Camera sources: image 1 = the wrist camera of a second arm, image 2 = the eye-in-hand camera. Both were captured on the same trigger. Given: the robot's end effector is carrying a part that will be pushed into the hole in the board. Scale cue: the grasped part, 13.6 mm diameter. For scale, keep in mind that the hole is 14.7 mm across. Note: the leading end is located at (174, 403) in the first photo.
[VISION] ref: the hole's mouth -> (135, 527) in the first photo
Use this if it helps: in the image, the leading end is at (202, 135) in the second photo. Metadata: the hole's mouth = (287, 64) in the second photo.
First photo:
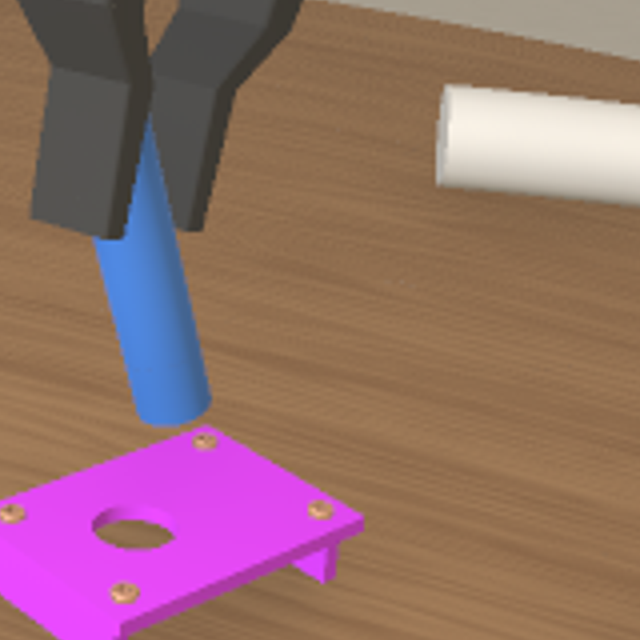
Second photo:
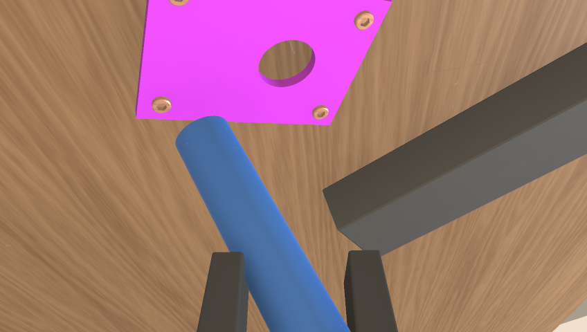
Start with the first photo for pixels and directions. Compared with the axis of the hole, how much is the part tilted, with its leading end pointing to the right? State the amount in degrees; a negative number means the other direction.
13

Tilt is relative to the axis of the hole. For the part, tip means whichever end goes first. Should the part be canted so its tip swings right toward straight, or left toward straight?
Left

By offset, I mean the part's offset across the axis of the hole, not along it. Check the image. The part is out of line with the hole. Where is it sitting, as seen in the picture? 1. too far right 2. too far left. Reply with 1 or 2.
1

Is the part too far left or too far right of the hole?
right

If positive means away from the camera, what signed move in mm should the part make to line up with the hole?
-25 mm

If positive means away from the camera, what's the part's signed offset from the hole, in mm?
+25 mm

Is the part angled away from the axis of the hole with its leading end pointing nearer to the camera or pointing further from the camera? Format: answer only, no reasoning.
further

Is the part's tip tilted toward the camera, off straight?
No.
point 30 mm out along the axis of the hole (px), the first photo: (142, 367)
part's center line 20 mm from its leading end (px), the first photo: (152, 310)
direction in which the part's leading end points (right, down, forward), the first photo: [0.20, 0.74, 0.65]
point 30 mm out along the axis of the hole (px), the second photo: (323, 154)
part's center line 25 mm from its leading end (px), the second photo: (248, 219)
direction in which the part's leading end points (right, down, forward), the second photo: [-0.48, -0.76, 0.43]
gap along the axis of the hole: 11 mm
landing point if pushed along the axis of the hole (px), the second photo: (195, 103)
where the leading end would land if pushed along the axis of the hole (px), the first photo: (171, 458)

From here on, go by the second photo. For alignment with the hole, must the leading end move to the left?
no

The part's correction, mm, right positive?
25 mm
